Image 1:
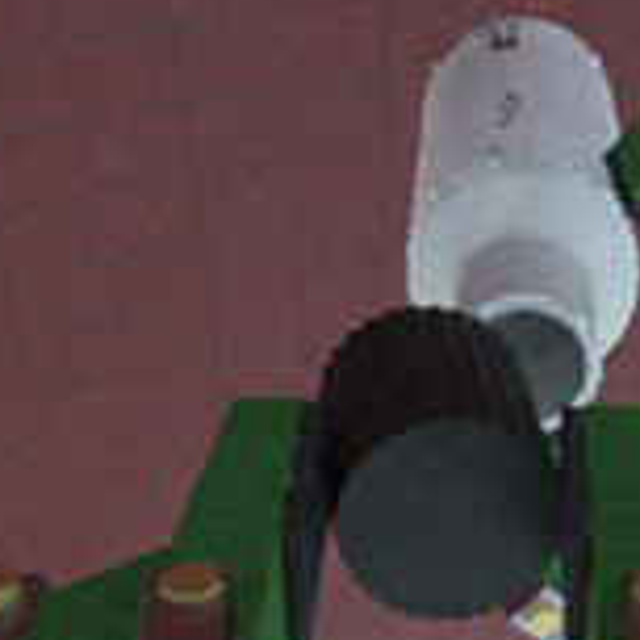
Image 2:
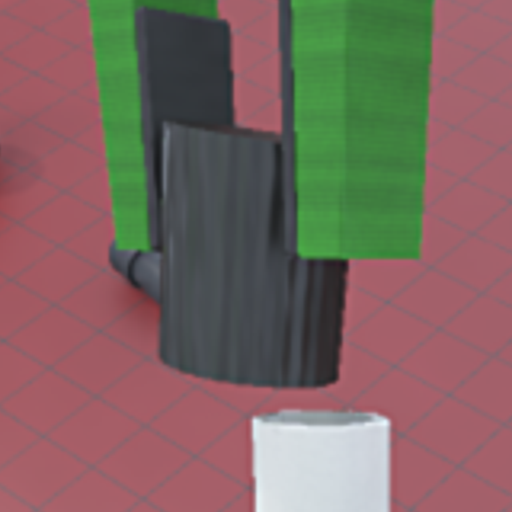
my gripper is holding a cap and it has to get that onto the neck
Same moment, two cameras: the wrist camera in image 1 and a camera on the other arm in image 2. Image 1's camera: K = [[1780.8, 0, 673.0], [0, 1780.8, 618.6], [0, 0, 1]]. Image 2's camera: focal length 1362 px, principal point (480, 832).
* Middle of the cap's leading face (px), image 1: (422, 401)
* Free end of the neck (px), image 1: (525, 367)
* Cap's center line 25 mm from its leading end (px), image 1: (452, 522)
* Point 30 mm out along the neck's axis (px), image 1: (528, 512)
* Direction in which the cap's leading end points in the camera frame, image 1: [-0.22, -0.54, 0.81]
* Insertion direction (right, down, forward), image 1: [-0.08, -0.56, 0.83]
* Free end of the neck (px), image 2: (320, 418)
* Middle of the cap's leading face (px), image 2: (249, 367)
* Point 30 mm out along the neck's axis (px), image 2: (314, 132)
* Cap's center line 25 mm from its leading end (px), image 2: (262, 136)
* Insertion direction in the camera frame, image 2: [-0.02, 0.92, 0.40]
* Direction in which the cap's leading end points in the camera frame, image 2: [-0.14, 0.87, 0.47]
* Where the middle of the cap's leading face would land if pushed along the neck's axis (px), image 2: (251, 410)
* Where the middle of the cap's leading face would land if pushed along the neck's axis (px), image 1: (424, 379)
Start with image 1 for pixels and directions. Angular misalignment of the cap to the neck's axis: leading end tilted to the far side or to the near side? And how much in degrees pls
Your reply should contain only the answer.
Far side, 0.9 deg
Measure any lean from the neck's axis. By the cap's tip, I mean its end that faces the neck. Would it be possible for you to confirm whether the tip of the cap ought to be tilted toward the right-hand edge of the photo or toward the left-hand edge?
It ought to be tilted toward the right-hand edge.
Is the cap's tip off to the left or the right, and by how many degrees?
The left, 8.3°
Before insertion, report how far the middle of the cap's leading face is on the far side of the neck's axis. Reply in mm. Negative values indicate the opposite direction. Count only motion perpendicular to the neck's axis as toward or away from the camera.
+2
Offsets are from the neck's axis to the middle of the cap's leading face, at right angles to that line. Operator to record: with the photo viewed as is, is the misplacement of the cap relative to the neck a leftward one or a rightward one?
Leftward
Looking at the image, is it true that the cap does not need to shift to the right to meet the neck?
No
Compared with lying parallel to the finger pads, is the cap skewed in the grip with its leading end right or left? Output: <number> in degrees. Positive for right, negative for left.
-8.4
